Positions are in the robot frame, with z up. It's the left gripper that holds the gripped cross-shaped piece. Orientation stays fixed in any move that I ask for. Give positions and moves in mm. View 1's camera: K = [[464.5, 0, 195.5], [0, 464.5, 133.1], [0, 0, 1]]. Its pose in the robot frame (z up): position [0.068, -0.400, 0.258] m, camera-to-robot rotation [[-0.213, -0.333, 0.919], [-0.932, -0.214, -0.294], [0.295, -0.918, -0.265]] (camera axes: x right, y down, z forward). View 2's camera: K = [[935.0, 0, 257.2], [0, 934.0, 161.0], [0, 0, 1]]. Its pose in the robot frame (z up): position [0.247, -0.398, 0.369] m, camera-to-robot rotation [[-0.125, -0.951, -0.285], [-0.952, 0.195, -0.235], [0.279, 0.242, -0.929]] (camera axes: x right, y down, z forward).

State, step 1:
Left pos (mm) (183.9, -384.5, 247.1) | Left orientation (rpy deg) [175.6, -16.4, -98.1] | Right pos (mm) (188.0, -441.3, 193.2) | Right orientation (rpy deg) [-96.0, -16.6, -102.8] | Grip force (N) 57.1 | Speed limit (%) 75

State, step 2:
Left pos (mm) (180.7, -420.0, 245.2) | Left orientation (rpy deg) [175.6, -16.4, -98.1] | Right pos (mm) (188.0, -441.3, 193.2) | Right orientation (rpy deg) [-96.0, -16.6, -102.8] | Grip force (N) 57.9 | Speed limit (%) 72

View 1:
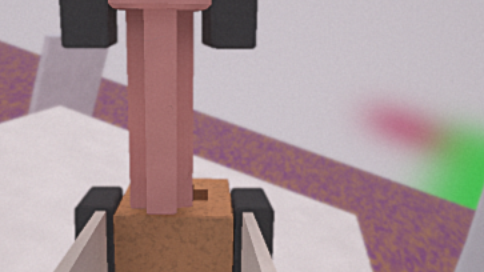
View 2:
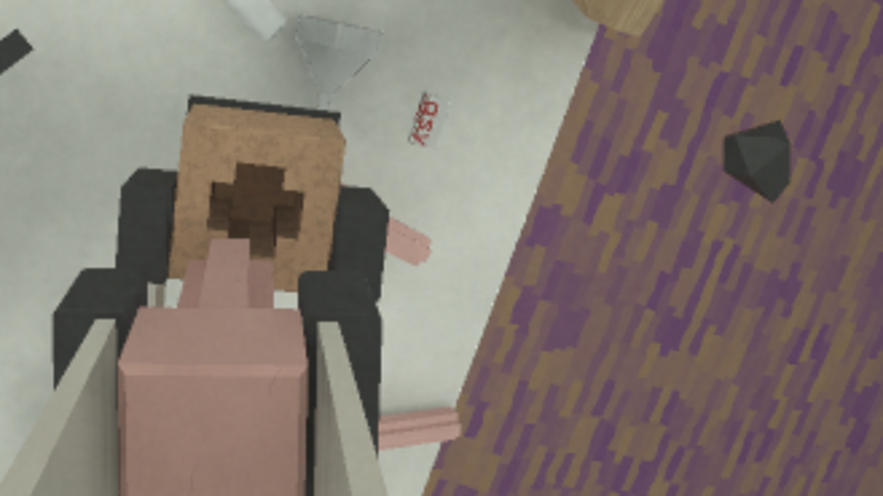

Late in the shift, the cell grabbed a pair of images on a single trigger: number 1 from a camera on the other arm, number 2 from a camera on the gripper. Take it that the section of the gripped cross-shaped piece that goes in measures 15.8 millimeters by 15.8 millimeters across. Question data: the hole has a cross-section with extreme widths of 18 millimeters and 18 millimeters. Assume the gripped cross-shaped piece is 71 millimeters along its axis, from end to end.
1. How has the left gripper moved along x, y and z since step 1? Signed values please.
(-3.2, -35.5, -1.9)
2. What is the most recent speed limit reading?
72%
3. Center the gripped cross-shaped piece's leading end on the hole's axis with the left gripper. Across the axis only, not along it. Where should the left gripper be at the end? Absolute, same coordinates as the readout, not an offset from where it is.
(192.6, -426.4, 245.6)
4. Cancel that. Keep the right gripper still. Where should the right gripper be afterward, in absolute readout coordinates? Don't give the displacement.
(188.0, -441.3, 193.2)
